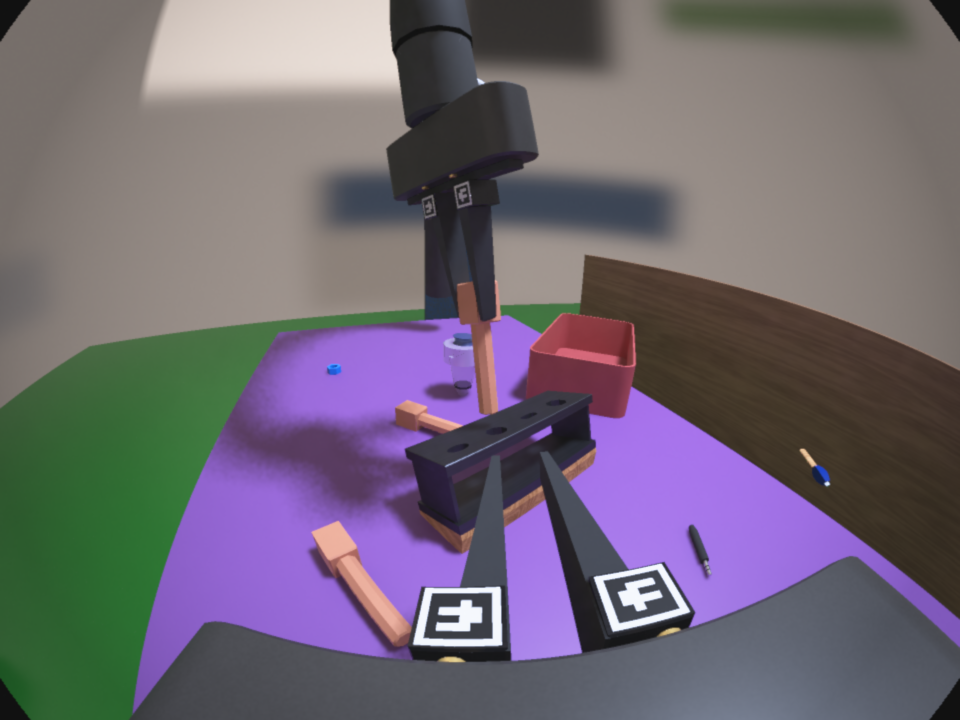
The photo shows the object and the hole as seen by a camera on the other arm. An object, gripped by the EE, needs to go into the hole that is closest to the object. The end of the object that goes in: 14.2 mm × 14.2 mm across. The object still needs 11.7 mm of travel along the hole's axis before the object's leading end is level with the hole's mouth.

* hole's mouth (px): x=496, y=430
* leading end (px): x=488, y=412
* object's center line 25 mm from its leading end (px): x=485, y=380
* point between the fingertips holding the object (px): x=477, y=318
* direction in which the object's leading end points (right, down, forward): [0.10, 0.98, 0.15]
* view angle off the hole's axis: 71°
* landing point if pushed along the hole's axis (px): x=491, y=426
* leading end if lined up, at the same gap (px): x=494, y=415

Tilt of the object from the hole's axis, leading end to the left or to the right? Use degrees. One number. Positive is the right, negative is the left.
-3

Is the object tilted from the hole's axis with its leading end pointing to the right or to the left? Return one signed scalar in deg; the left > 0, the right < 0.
3

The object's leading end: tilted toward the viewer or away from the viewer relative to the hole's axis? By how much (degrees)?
1° away

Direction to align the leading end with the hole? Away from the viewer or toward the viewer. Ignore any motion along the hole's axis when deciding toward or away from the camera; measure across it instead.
toward
